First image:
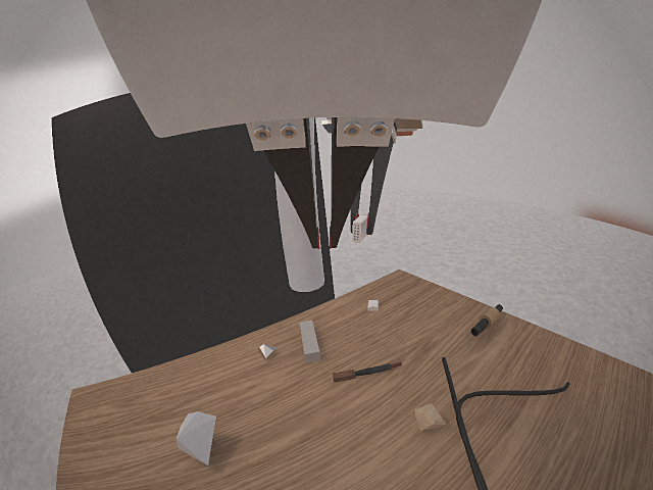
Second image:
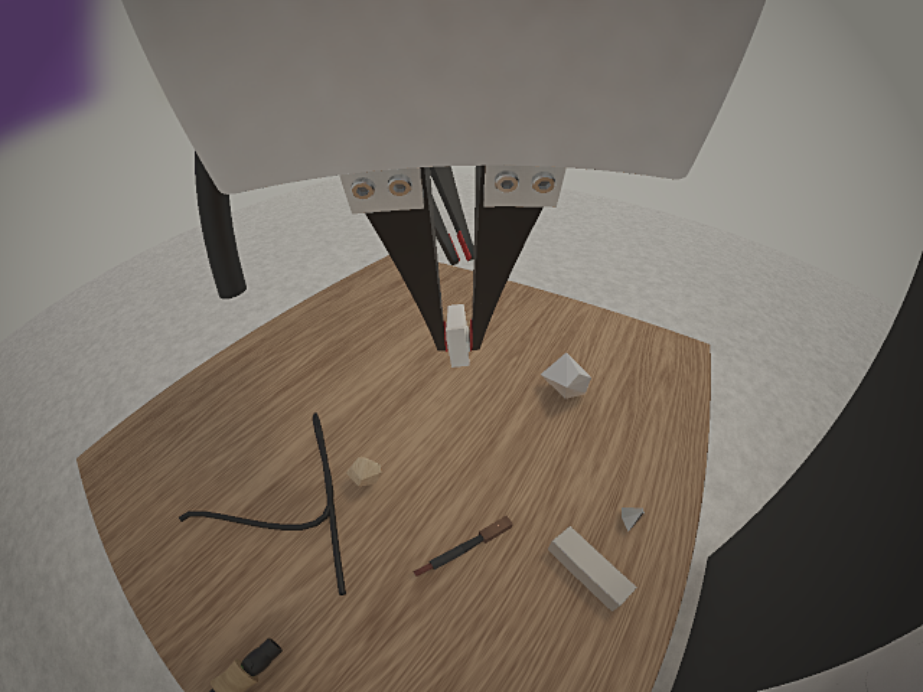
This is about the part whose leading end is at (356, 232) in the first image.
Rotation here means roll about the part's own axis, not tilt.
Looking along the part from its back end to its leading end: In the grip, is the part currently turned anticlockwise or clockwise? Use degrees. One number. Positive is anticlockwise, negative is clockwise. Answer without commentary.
6.3
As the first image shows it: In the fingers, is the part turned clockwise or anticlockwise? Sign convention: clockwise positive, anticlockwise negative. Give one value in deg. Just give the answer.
6.3
